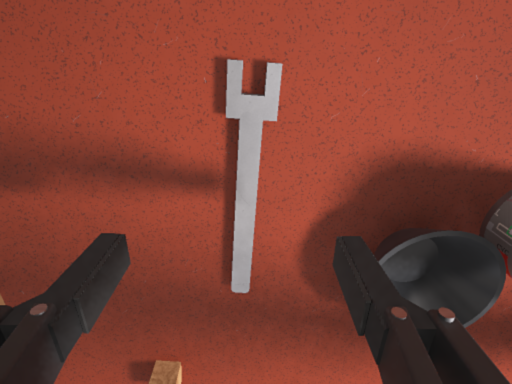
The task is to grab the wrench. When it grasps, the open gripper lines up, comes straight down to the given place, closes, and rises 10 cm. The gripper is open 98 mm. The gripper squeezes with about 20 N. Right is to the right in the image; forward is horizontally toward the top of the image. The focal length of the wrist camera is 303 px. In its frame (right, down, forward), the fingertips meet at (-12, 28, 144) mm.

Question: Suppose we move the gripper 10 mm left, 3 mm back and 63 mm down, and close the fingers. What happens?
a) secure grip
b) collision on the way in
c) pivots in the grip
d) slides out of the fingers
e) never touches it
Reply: a

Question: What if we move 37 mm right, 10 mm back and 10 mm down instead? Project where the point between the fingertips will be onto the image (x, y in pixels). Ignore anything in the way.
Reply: (304, 254)

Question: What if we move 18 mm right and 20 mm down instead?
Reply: (268, 228)

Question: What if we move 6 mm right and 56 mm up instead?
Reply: (238, 355)

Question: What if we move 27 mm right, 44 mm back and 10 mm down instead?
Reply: (283, 304)

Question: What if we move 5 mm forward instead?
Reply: (231, 241)

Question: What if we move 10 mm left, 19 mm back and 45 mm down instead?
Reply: (222, 233)

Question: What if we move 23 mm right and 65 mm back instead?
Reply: (276, 345)
